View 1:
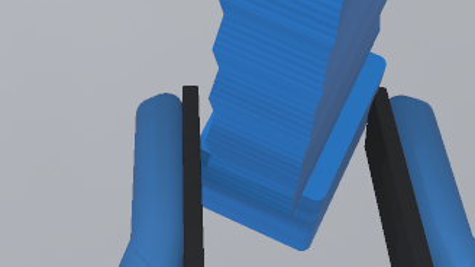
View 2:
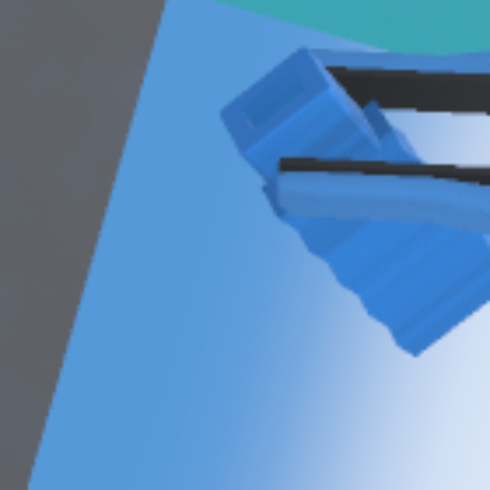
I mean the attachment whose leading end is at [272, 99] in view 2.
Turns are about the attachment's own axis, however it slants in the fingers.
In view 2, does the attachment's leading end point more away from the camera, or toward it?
Toward
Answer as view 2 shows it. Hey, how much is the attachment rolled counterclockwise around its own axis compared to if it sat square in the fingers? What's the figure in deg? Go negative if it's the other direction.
26
